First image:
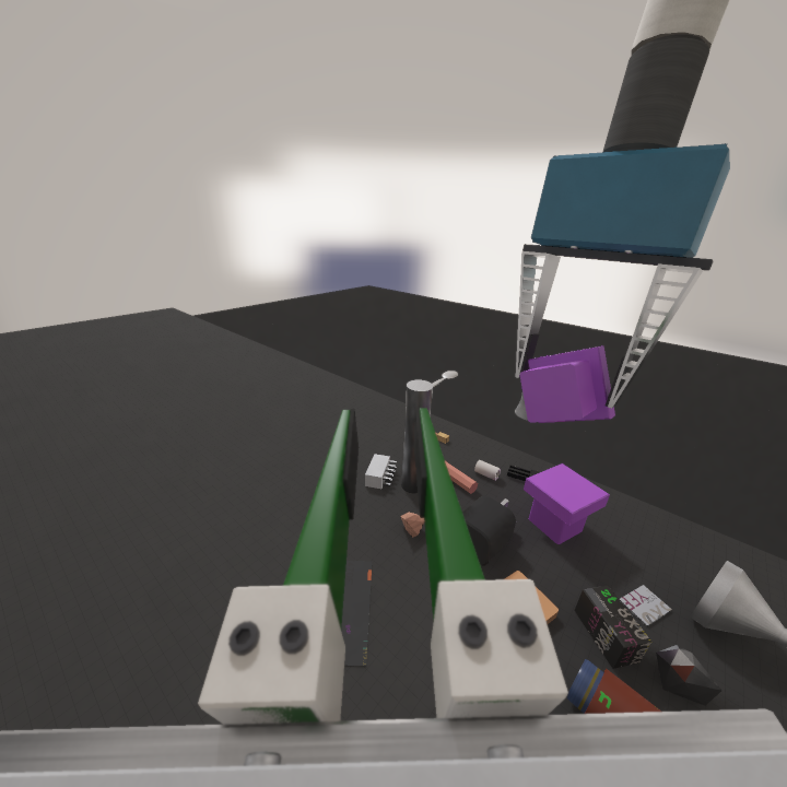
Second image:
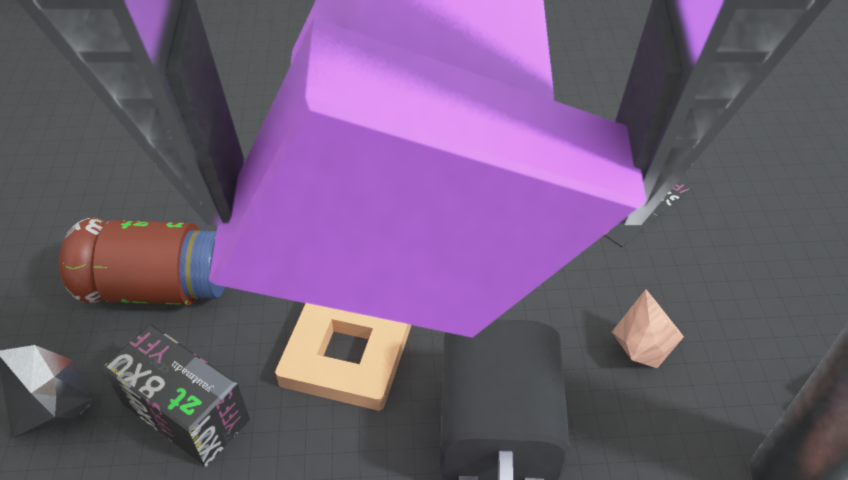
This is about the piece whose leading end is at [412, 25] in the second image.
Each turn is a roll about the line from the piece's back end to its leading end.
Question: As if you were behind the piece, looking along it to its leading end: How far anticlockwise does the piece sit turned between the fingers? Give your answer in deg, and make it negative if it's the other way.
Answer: -26
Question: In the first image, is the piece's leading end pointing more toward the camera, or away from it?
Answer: toward
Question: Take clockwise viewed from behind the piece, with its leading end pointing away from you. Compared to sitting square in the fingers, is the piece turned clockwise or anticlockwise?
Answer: clockwise
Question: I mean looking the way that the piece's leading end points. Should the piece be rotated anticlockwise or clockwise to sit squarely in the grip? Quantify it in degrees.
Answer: 26° anticlockwise
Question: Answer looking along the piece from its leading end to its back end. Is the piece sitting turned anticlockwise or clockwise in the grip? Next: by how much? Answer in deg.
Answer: 26° anticlockwise
